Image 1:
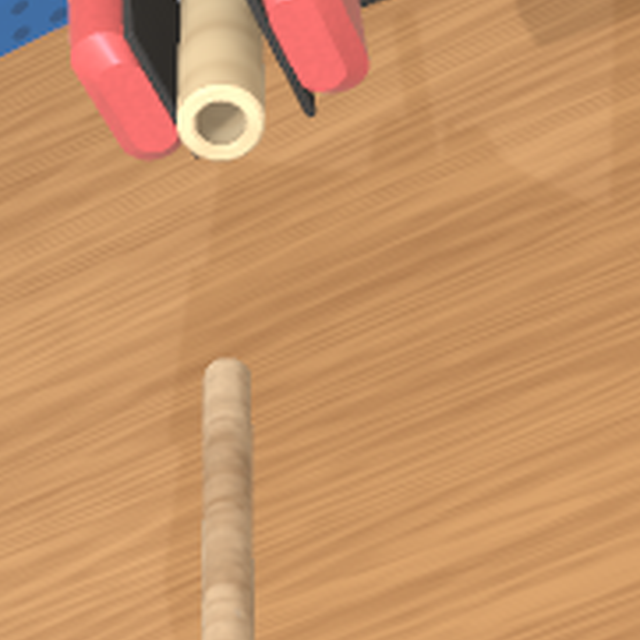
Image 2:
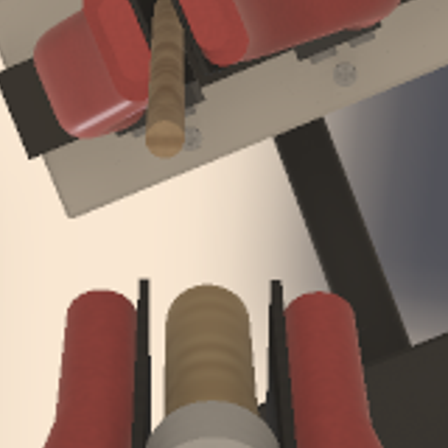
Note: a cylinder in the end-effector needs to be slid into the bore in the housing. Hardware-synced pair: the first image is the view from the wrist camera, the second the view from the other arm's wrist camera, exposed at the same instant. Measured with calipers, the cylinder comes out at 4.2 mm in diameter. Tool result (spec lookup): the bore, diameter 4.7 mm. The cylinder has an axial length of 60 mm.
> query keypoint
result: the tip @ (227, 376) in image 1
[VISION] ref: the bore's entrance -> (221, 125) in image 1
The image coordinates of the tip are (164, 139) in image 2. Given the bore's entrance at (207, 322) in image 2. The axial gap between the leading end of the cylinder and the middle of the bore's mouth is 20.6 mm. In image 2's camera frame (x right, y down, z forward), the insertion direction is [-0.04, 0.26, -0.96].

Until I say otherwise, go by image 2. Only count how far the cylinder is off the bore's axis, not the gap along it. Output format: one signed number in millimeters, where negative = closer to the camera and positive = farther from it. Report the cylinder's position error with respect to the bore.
-12.1
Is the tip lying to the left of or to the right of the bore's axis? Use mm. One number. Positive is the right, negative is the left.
-4.3
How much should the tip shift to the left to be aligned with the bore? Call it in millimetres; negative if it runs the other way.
-4.3
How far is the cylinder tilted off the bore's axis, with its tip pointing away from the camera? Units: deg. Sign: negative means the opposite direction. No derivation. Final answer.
0.4
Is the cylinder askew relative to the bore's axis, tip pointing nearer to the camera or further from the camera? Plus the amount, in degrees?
further, 0.4°
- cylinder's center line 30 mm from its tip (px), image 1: (227, 618)
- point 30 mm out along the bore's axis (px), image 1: (220, 325)
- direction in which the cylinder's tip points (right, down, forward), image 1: [0.04, -0.68, 0.74]
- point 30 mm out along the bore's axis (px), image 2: (204, 217)
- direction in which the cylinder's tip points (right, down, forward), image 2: [-0.04, 0.27, -0.96]
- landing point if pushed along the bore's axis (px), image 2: (162, 203)
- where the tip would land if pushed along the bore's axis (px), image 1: (227, 241)
